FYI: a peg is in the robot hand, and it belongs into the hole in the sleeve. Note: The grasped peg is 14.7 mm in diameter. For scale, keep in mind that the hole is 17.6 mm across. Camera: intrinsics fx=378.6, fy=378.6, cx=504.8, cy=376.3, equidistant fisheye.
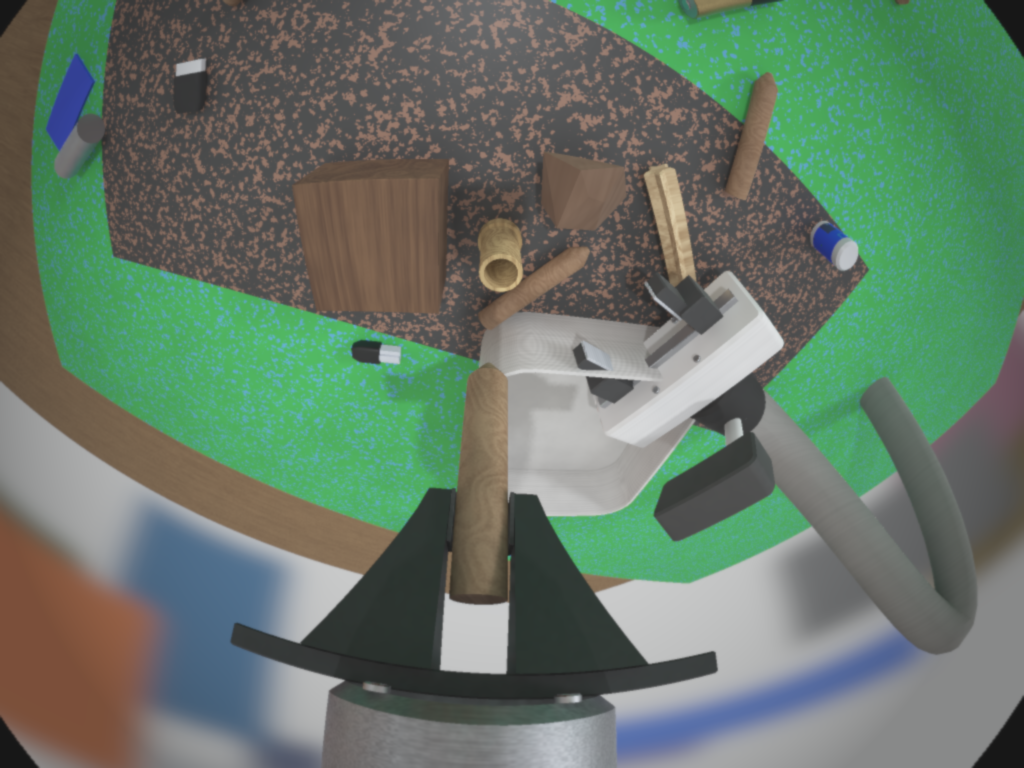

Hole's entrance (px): (501, 273)
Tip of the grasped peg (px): (488, 365)
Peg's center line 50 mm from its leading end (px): (482, 484)
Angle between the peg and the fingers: 1°
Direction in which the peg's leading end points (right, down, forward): [0.00, -0.71, 0.71]
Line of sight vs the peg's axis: 43°
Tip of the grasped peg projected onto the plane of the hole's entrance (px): (489, 277)
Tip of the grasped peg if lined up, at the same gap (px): (503, 361)
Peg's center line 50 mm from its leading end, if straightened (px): (488, 484)
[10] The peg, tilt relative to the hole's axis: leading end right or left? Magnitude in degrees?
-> Right, 2°
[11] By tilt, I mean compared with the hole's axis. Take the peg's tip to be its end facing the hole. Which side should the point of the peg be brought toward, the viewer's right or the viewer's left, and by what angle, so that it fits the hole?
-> The viewer's left, 2°
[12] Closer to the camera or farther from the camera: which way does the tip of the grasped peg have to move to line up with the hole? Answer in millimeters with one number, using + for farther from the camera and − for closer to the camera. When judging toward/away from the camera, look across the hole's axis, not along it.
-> -2.1
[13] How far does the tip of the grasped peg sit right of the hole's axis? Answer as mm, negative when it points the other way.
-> -5.8
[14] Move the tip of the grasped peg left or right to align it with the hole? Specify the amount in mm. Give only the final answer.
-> Right, 5.8 mm
